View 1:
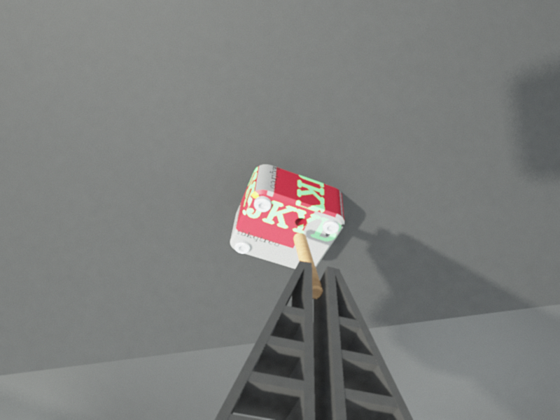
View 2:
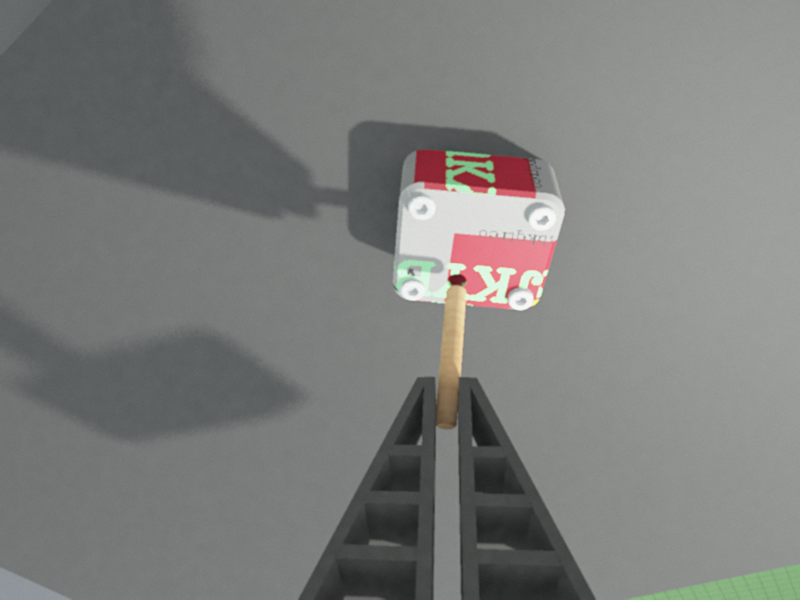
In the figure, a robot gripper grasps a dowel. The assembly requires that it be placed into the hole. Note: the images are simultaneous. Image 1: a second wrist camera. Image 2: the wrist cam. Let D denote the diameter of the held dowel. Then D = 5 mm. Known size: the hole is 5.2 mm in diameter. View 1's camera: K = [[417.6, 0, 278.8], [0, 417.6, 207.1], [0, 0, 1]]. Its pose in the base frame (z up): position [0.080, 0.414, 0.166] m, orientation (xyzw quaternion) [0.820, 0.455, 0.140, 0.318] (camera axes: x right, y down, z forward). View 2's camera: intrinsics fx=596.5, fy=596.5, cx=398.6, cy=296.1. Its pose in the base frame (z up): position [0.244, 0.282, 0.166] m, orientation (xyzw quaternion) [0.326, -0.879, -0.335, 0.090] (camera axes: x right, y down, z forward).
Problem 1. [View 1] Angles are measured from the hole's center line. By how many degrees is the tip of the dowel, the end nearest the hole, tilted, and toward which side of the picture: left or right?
8.6° to the left

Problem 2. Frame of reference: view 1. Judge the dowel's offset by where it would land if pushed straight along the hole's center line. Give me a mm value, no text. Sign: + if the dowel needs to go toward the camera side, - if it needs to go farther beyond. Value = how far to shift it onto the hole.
2.4

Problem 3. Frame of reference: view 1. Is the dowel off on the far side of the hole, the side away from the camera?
Yes

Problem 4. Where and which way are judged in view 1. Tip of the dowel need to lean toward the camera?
Yes

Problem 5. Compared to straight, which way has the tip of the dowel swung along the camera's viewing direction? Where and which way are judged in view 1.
Away from the camera
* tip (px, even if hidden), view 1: (299, 237)
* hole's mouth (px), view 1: (301, 222)
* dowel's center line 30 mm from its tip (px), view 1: (312, 282)
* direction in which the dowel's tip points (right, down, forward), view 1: [-0.09, -0.42, 0.90]
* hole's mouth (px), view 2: (456, 281)
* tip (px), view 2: (456, 289)
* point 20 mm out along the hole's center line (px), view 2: (457, 334)
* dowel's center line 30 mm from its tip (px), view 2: (447, 400)
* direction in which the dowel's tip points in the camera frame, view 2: [0.12, -0.84, 0.52]
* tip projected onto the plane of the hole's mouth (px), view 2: (456, 274)
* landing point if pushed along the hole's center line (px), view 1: (300, 226)
